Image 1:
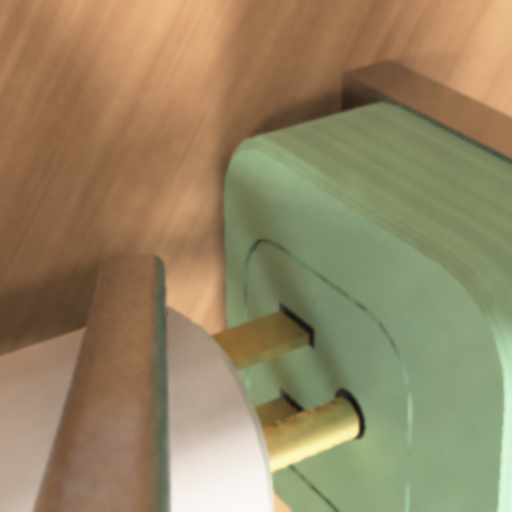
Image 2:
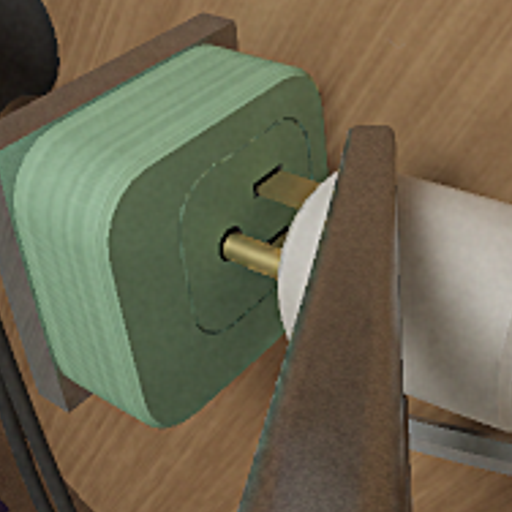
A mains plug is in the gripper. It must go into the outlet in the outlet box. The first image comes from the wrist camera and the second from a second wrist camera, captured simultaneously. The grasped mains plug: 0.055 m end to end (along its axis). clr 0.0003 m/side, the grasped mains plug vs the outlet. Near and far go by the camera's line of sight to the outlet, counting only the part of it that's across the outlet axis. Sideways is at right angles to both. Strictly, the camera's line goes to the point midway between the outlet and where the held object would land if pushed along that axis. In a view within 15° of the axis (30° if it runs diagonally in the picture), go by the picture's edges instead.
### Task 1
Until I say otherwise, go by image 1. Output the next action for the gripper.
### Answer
It's lined up and straight, so push it straight in.
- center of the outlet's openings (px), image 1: (320, 389)
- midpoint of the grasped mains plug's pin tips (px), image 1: (320, 390)
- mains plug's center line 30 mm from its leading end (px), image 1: (99, 478)
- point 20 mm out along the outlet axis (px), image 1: (177, 445)
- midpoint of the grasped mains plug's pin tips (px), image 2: (253, 227)
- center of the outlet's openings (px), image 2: (253, 226)
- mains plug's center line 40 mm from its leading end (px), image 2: (463, 302)
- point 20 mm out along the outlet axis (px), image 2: (351, 262)
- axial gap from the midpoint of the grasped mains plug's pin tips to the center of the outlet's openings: 0.2 mm
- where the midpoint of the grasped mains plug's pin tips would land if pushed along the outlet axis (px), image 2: (252, 227)
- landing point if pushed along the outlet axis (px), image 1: (321, 390)
